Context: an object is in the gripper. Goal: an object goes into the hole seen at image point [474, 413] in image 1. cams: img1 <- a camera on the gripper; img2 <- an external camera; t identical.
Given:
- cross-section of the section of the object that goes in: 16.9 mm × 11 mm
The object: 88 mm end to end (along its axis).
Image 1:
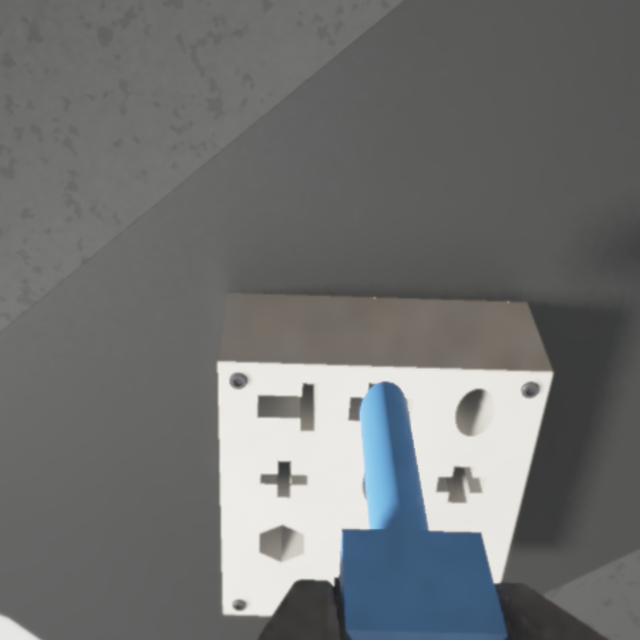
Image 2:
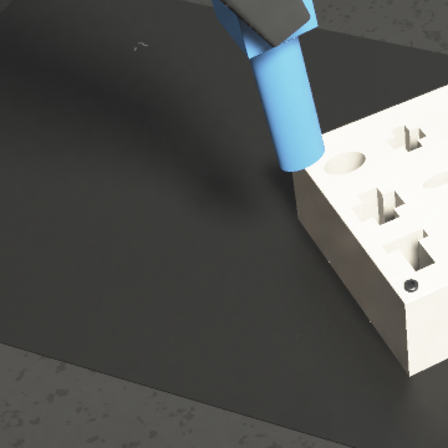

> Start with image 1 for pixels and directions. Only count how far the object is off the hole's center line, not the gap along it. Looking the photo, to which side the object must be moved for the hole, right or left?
Right

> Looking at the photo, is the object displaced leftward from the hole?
Yes

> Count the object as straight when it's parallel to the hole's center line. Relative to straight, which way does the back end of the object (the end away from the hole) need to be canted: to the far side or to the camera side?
Far side

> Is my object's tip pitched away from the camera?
Yes.

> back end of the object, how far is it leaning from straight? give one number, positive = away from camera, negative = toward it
-6°

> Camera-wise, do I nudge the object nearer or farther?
farther

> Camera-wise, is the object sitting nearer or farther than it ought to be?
nearer
